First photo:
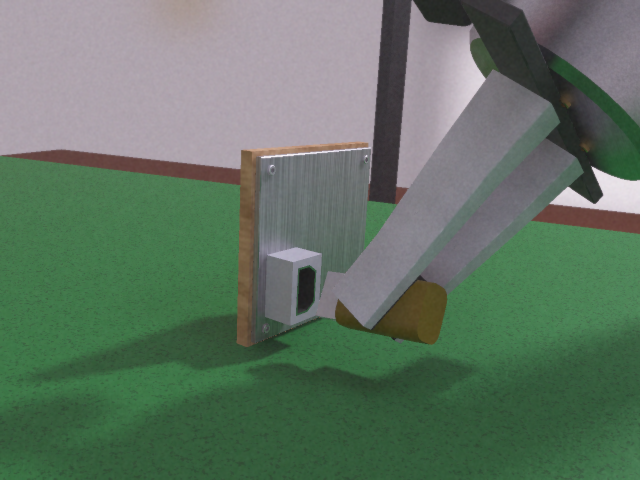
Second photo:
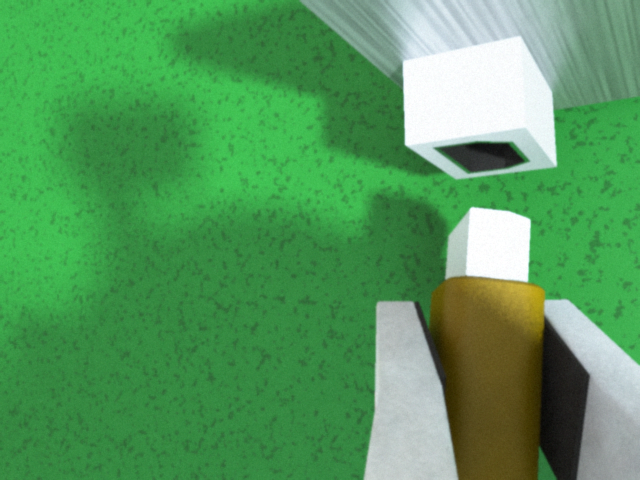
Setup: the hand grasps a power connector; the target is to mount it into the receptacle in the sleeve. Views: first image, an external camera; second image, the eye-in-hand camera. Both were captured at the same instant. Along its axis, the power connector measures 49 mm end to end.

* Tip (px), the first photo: (328, 296)
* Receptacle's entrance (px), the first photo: (306, 289)
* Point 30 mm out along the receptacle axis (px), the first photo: (366, 307)
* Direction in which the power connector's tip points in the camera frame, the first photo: [-0.74, -0.07, 0.67]
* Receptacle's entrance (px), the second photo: (486, 156)
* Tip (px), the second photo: (488, 225)
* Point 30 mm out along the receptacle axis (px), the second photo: (494, 332)
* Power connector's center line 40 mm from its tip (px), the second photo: (474, 470)
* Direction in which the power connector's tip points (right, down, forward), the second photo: [0.11, -0.97, 0.23]
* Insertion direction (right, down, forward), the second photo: [-0.01, -0.99, 0.15]
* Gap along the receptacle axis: 11.9 mm
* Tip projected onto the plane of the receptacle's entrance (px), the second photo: (485, 157)
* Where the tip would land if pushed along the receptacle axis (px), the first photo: (306, 289)

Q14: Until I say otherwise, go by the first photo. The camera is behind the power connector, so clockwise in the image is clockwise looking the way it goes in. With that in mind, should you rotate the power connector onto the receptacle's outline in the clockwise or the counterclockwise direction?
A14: Rotate it in the counterclockwise direction.

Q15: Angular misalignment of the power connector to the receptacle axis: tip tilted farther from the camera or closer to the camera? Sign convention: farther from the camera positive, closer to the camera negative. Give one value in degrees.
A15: 7

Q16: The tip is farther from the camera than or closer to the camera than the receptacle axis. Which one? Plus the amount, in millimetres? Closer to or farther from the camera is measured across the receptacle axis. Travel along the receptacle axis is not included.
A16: Closer, 0.1 mm

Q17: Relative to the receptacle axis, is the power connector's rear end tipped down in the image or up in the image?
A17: Up

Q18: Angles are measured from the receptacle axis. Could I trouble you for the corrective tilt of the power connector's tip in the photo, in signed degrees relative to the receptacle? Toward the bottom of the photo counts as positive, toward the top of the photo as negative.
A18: -6°
